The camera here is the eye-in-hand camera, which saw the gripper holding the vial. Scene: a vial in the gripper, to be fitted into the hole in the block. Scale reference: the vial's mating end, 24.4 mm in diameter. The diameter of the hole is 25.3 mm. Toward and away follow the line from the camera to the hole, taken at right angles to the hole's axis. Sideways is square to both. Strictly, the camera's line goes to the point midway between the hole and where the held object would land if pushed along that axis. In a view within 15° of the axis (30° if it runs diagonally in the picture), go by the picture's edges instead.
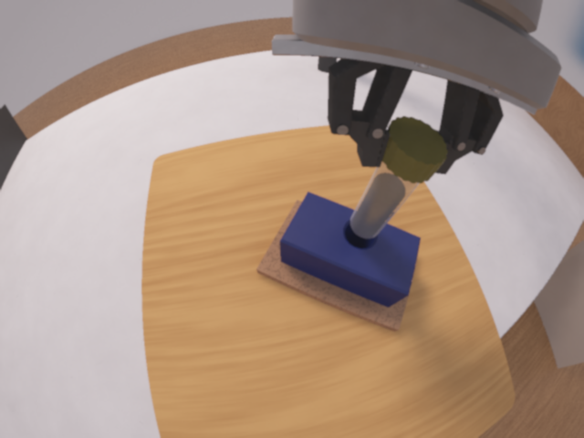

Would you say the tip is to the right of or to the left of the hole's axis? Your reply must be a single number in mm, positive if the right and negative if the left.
0.0

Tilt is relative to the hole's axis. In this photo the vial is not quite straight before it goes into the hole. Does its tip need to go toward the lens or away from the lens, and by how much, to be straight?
Toward the lens, 6°

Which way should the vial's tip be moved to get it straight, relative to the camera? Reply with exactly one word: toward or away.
toward

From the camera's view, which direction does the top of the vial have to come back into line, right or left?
Left

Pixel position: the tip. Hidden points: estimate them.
(365, 224)

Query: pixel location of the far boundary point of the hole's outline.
(366, 221)

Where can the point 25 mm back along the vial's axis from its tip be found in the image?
(376, 208)

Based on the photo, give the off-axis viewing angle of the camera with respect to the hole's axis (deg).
34

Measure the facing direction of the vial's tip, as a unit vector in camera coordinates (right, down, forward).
[-0.01, 0.43, 0.90]

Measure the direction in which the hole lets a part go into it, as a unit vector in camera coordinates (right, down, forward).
[-0.01, 0.53, 0.85]

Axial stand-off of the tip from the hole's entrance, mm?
13.9 mm

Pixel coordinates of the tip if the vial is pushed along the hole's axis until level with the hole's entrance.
(360, 233)

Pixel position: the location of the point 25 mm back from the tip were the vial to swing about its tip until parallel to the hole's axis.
(375, 204)
